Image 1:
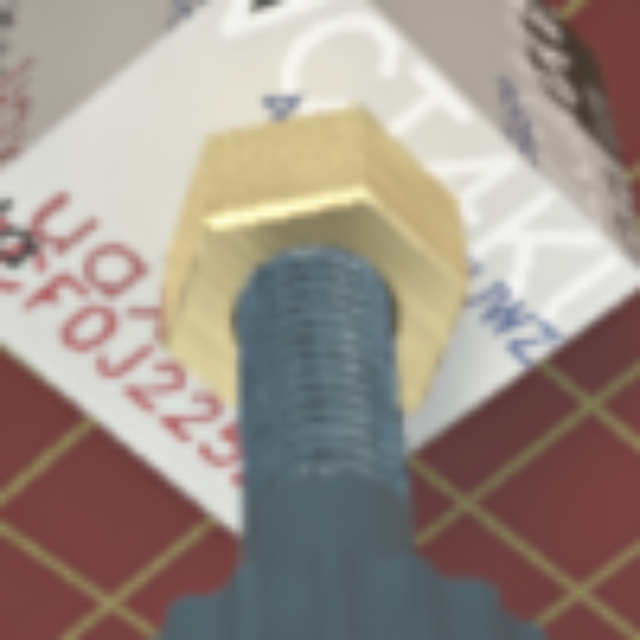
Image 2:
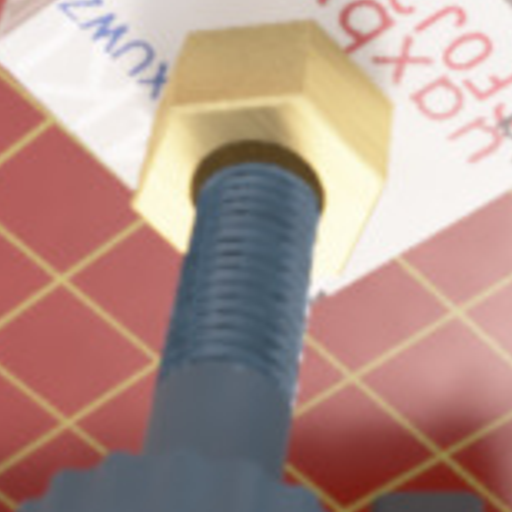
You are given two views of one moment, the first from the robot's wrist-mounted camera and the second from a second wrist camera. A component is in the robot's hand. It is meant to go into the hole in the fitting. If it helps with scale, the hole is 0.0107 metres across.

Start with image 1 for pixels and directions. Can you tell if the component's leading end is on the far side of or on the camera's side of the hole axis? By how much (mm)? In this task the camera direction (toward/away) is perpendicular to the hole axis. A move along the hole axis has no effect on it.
1 mm to the camera's side

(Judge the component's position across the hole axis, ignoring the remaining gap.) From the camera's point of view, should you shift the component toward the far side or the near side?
The far side
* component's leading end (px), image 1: (313, 306)
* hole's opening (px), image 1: (316, 321)
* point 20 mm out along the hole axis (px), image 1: (324, 521)
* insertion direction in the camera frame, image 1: [-0.06, -0.57, 0.82]
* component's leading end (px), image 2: (258, 211)
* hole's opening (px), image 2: (257, 196)
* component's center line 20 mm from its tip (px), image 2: (226, 387)
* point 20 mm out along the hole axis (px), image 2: (227, 372)
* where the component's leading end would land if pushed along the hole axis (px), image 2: (259, 209)
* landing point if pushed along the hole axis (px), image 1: (313, 304)

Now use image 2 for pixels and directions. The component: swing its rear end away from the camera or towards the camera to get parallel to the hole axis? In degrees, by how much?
0 degrees

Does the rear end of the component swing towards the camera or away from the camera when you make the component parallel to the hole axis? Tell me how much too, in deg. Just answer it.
0 degrees
